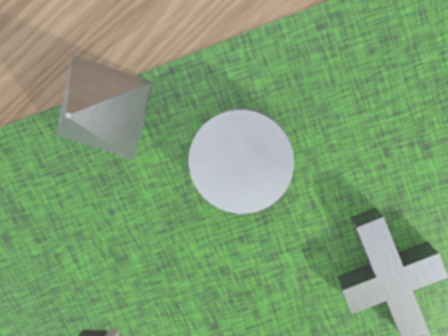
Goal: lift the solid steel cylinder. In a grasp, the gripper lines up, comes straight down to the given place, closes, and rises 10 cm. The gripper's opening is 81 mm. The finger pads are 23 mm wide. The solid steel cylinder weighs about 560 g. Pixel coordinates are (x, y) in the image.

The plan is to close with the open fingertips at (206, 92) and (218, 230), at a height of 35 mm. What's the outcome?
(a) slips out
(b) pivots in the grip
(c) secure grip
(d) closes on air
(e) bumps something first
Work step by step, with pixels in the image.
Way in: clear.
Between the pads: nothing. They close 12 mm short of it.
Answer: d
